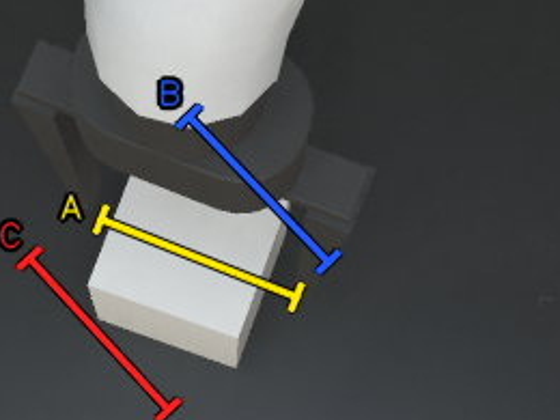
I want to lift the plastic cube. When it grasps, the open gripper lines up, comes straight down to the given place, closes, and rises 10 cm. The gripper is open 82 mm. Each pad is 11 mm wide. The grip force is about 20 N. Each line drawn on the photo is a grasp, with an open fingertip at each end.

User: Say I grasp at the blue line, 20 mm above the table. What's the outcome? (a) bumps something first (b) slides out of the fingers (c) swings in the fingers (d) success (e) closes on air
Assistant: b
